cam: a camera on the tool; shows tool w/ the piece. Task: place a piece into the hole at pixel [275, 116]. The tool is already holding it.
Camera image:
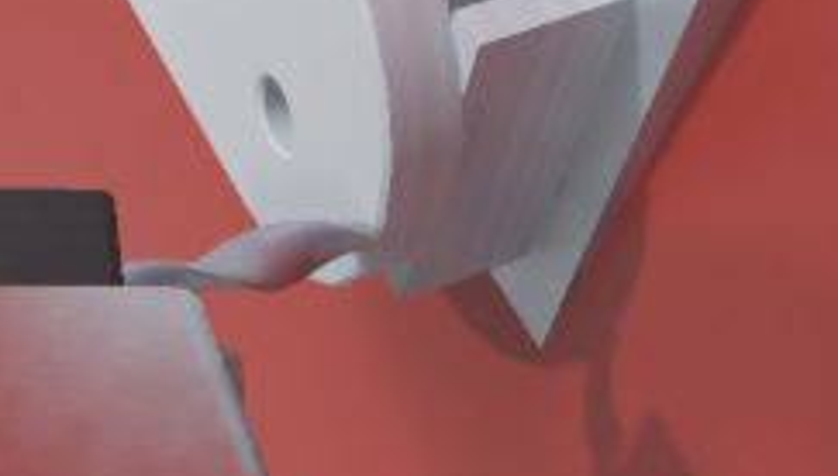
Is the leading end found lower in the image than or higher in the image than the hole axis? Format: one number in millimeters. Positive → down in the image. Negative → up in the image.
10
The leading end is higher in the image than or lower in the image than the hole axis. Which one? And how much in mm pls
10 mm lower
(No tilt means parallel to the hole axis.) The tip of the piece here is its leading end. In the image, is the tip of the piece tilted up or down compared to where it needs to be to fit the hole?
down
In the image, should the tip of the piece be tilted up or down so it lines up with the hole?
up
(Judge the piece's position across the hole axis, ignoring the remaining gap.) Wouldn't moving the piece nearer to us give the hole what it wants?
No
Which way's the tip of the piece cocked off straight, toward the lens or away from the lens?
Away
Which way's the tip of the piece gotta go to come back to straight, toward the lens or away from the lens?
Toward
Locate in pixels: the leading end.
[360, 235]
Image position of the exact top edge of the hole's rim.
[263, 79]
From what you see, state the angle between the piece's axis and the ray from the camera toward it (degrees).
63
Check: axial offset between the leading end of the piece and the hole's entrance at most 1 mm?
Yes
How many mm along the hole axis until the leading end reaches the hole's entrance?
0 mm
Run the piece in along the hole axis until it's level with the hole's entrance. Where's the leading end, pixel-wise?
[365, 234]
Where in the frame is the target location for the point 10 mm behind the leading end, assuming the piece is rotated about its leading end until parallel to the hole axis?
[223, 282]
